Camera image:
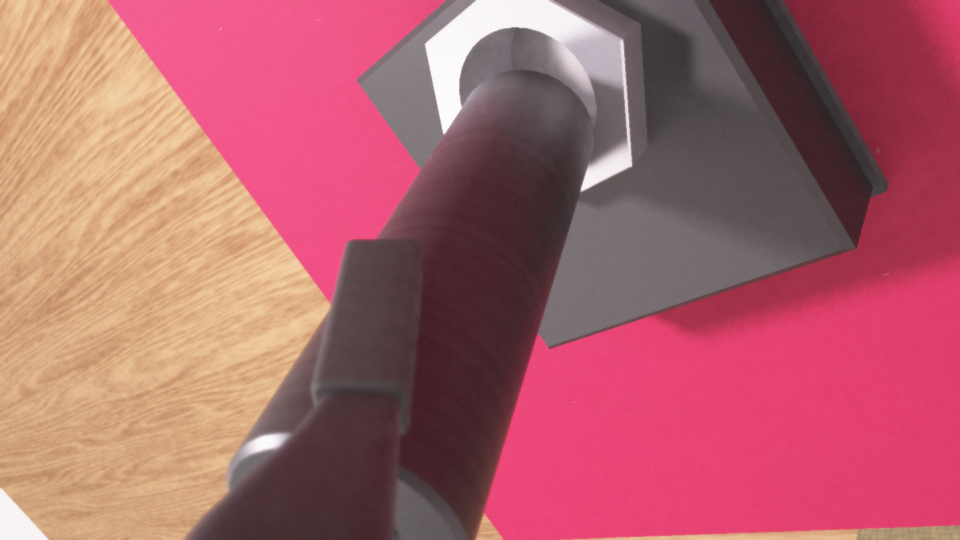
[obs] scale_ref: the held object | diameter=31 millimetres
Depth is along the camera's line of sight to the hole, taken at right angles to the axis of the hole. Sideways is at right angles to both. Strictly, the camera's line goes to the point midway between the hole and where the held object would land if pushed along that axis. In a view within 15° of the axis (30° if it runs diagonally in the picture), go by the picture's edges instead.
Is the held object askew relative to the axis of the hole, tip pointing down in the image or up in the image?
up
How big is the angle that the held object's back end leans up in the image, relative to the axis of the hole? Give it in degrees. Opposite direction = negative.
-11
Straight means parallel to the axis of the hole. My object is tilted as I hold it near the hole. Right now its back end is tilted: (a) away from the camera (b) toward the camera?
b
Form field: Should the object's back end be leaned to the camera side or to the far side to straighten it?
The back end should be leaned 9° to the far side.
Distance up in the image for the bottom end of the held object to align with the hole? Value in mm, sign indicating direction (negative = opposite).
5.5
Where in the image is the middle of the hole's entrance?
(524, 104)
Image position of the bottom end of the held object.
(525, 135)
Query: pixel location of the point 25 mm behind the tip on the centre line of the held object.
(499, 191)
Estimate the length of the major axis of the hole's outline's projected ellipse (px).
154
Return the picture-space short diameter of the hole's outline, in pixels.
128
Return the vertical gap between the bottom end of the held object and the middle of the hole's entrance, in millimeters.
4.8
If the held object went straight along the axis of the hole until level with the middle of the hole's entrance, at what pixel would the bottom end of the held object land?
(534, 127)
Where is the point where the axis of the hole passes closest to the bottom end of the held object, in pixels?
(515, 111)
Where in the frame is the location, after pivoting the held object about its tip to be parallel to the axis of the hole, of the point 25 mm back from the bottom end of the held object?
(471, 184)
